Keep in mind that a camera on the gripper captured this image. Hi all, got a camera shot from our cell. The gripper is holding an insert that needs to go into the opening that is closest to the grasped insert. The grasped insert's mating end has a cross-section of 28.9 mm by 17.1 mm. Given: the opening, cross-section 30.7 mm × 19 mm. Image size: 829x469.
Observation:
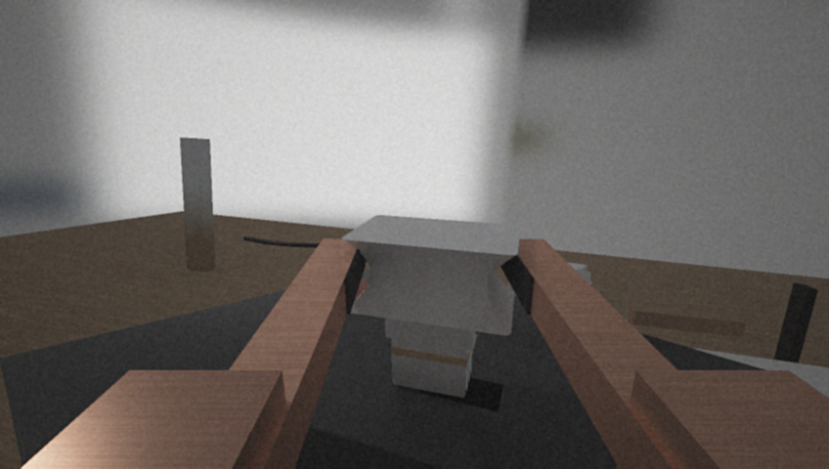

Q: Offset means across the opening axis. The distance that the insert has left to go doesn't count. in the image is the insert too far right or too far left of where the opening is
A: too far left

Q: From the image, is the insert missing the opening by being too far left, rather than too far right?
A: Yes

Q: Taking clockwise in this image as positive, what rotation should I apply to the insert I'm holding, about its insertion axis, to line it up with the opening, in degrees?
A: +3°

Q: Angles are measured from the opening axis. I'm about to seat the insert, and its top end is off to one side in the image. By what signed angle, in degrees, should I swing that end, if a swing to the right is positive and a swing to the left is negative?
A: 3°

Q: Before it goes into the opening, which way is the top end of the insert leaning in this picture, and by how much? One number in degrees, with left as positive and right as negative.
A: 3°

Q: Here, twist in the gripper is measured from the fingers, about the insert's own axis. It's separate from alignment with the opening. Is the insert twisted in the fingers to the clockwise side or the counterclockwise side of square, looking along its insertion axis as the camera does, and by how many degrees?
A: the clockwise side, 16 degrees

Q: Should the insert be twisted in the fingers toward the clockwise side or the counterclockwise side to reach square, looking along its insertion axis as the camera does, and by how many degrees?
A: the counterclockwise side, 16 degrees

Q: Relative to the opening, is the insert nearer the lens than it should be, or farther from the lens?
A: Farther

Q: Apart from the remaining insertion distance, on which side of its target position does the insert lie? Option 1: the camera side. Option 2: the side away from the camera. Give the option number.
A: 2

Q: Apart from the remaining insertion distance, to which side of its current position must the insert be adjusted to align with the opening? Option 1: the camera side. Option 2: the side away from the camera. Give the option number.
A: 1

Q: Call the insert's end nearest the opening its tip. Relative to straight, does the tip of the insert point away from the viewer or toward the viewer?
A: away

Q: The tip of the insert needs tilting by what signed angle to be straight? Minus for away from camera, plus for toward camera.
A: +7°
